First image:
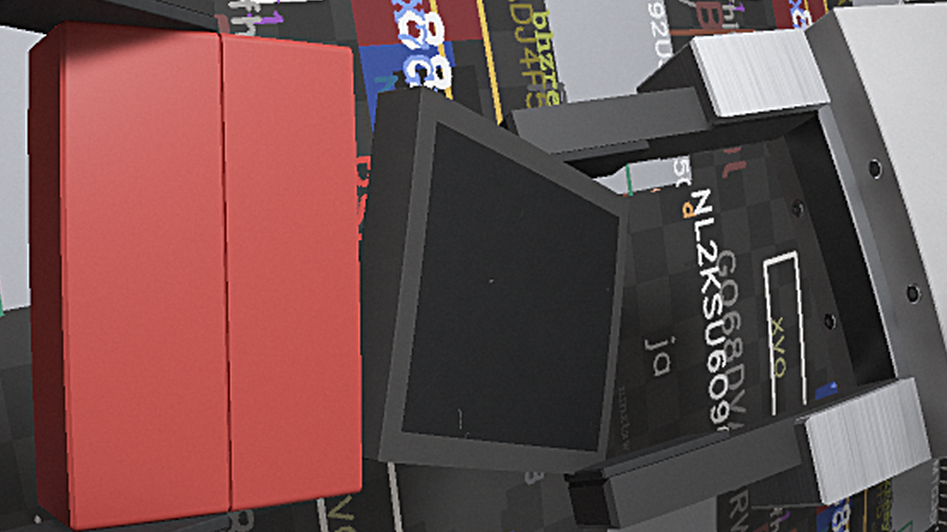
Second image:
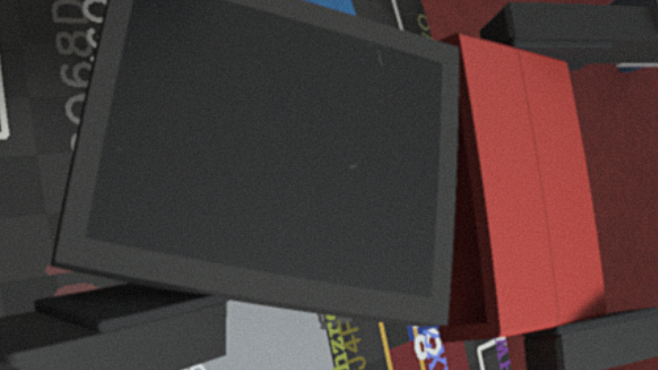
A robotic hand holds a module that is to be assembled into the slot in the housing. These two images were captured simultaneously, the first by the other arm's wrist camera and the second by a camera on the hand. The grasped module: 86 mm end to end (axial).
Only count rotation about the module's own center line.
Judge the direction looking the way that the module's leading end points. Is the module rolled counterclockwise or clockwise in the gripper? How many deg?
counterclockwise, 17 degrees
